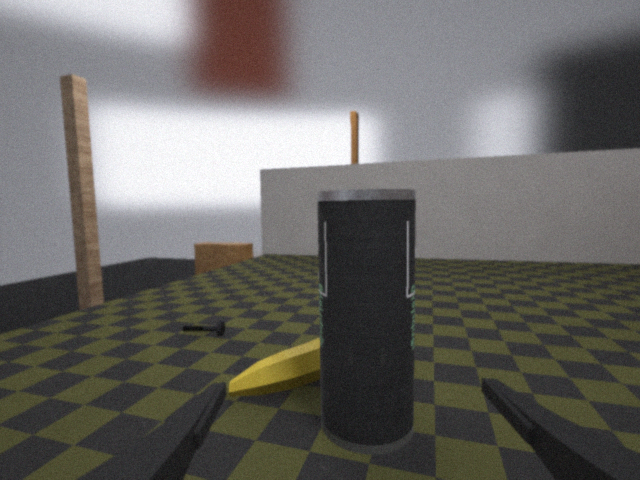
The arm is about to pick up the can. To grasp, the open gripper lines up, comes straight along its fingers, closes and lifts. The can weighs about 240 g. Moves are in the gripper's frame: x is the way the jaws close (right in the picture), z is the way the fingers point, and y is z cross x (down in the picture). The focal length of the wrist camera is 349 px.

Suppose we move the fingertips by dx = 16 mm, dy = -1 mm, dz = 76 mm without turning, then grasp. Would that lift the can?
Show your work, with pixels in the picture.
Open fingertips: (293, 313) and (446, 310)
Their height above the table: 68 mm
Way in: clear.
The fingers overlap it by 20 mm from their tips.
Width at the pads: 50 mm
Once gripped, the pads press on it about 15° from head-on.
Weight: about 240 g
Center of mass: (366, 310)
The pads can hold that.
Answer: Yes
